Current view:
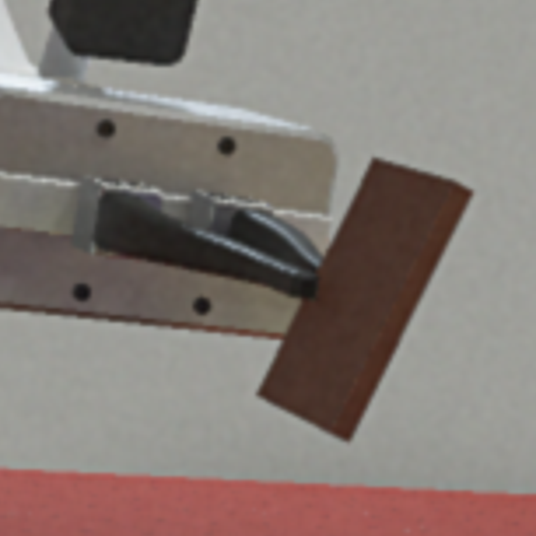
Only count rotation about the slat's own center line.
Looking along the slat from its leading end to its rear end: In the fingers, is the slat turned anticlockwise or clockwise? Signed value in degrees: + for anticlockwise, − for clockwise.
-19

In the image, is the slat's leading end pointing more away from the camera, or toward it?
toward

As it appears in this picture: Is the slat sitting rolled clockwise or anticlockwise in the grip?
clockwise

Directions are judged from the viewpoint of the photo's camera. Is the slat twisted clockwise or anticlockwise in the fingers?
clockwise

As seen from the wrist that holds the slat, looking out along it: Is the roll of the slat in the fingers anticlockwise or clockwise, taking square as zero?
anticlockwise
